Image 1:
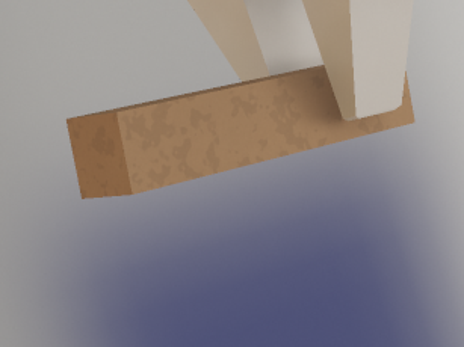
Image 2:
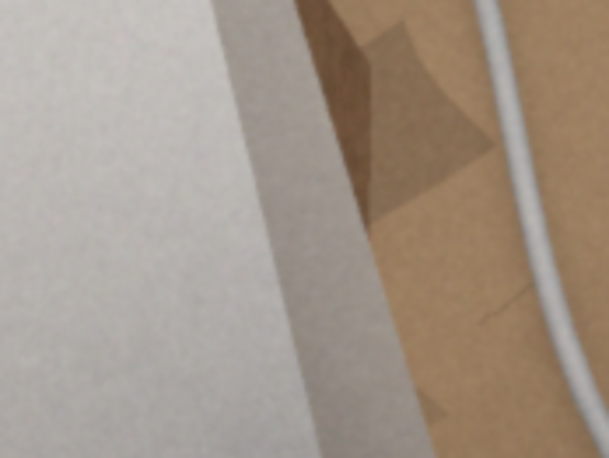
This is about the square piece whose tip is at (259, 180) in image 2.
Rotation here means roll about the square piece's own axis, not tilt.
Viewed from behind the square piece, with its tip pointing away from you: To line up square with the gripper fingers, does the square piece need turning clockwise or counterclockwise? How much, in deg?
Clockwise, 5°

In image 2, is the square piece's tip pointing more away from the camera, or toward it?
Away

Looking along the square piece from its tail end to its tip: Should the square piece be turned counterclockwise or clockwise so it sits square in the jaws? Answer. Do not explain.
Clockwise

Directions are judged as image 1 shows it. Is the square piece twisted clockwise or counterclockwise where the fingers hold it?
Clockwise

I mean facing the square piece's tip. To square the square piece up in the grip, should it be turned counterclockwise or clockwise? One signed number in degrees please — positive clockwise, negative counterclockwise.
-5
